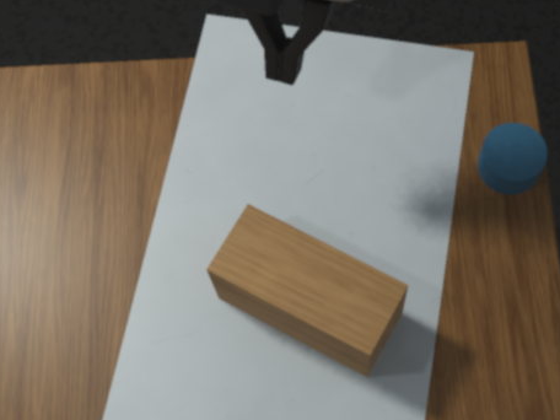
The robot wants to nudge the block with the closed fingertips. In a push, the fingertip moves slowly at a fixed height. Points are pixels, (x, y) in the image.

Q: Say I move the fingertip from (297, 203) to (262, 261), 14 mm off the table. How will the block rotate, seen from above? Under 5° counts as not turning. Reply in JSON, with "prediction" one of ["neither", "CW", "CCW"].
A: {"prediction": "CCW"}
